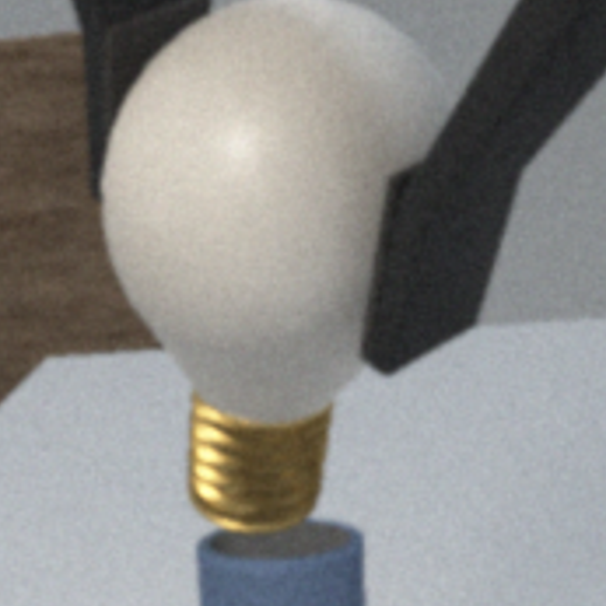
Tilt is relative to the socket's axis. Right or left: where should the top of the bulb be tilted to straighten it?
left
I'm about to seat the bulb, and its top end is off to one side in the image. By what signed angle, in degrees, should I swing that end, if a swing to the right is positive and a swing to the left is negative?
-7°
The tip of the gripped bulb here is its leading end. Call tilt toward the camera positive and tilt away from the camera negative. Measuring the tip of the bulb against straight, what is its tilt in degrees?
-26°
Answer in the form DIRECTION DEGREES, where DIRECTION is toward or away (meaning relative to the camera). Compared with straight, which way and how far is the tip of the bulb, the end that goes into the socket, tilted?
away 26
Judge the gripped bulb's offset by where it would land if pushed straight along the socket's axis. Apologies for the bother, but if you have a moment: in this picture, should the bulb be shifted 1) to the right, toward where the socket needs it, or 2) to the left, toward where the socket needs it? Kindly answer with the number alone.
1
